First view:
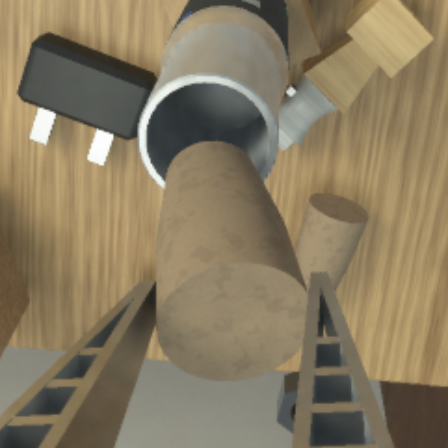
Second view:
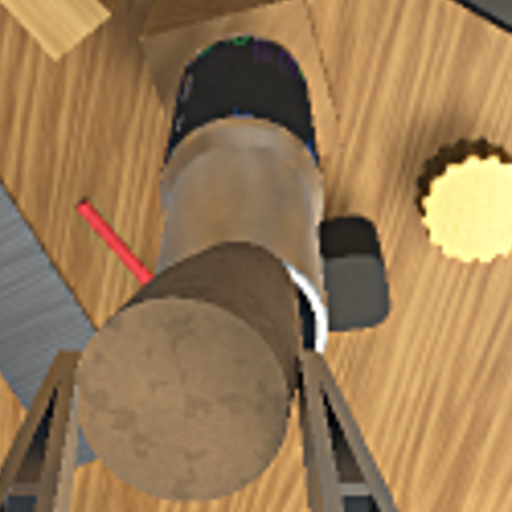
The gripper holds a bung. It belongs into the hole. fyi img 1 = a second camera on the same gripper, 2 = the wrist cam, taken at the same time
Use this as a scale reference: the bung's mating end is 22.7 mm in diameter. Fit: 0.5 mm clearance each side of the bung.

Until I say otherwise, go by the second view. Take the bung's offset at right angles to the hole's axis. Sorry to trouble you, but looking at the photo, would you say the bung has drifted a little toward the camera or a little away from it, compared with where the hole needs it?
toward
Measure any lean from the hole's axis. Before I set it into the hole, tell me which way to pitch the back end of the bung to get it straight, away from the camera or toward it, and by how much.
Away from the camera by 12°
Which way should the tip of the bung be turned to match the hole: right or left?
Left
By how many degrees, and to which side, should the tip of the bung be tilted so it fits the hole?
8° to the left
